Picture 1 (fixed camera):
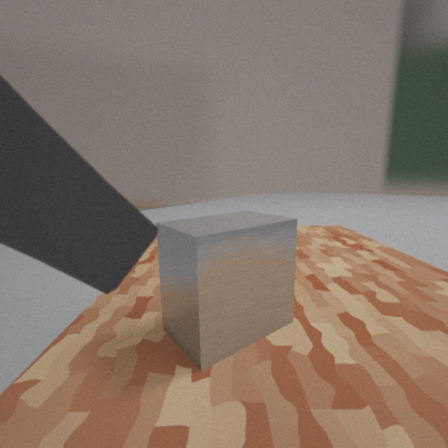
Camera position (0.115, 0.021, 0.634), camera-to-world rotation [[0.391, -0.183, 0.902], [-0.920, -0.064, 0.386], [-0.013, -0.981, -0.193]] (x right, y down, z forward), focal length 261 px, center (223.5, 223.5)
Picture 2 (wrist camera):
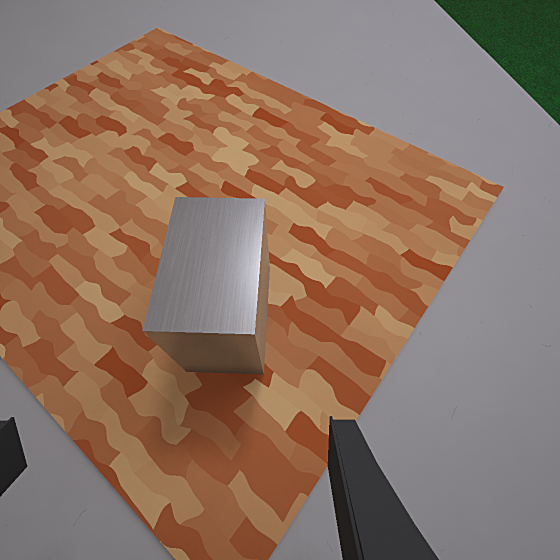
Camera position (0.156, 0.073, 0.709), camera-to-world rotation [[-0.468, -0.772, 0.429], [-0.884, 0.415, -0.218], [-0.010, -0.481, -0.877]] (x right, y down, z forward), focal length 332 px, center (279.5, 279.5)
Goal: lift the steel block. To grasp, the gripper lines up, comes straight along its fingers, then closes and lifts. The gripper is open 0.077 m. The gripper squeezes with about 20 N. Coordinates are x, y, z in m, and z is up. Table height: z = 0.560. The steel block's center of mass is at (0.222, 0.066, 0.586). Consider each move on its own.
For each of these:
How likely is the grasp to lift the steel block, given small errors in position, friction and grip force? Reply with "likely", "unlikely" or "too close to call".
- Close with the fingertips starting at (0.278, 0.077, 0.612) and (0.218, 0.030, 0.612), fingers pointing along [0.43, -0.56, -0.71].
unlikely
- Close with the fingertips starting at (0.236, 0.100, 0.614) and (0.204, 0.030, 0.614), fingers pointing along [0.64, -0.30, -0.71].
likely
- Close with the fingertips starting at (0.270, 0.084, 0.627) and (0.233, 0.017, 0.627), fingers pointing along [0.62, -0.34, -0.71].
unlikely
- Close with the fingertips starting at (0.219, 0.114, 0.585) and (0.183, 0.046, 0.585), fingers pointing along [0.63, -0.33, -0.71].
too close to call
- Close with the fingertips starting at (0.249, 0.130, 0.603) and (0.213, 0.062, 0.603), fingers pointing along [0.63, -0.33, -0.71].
unlikely
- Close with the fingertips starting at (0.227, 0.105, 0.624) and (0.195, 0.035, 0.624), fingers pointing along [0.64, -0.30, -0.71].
unlikely
